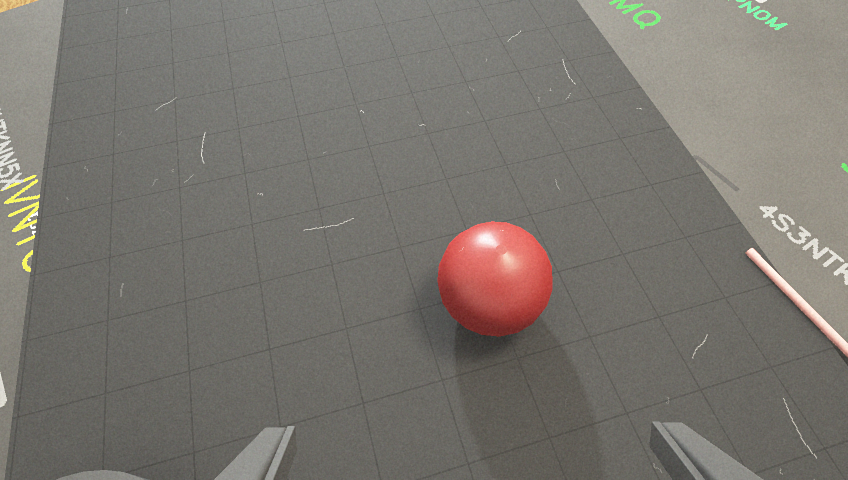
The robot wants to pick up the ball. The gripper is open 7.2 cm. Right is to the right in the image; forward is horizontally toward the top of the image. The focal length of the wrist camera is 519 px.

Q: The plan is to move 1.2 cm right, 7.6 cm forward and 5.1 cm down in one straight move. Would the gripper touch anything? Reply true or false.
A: false
